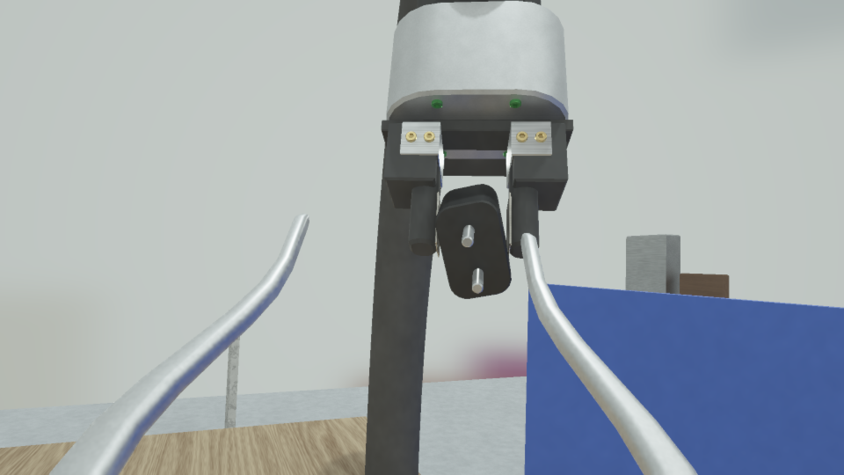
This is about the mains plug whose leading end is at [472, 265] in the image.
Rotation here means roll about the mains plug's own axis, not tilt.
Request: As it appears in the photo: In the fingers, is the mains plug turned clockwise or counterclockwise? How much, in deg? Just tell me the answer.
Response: Counterclockwise, 13°
